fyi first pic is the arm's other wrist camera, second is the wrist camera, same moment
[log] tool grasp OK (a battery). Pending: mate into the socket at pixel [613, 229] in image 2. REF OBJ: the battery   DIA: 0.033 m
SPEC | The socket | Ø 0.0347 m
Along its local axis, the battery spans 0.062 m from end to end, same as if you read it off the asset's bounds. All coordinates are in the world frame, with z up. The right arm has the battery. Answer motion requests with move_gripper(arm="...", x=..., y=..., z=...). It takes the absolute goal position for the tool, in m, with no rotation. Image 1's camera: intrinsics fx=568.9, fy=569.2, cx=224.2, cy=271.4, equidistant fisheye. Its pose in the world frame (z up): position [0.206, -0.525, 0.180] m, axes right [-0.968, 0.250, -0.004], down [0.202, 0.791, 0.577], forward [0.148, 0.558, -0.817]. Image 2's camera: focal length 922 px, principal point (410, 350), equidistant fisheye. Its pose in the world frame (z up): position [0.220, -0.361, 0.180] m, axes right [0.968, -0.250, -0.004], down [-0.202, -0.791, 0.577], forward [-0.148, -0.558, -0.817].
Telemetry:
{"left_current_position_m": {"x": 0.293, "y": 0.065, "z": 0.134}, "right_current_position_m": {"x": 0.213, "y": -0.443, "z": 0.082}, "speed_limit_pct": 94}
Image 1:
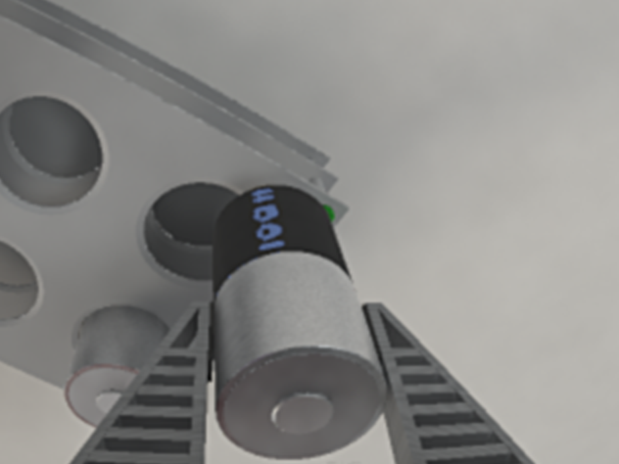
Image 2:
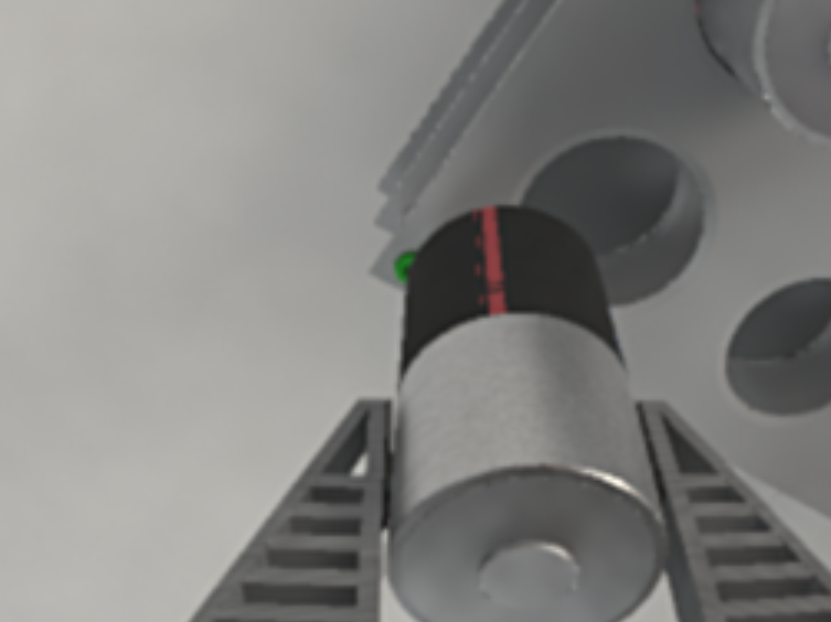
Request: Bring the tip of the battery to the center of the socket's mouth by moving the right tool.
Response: move_gripper(arm="right", x=0.234, y=-0.442, z=0.071)

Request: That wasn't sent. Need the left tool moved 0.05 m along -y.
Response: move_gripper(arm="left", x=0.293, y=0.015, z=0.134)
